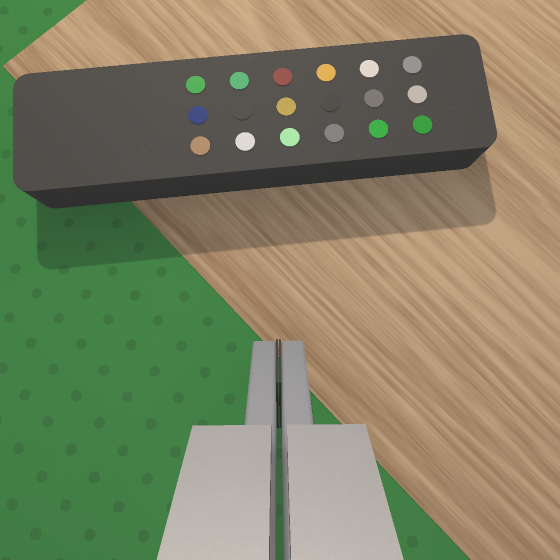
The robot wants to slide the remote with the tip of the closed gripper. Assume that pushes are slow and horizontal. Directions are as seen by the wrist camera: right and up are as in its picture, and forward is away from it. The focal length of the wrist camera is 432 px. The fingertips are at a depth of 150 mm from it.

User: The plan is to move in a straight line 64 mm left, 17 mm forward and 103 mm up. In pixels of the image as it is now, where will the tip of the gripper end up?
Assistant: (113, 85)

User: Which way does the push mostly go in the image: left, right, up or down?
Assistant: up

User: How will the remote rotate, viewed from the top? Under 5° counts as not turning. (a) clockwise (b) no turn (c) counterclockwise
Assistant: a
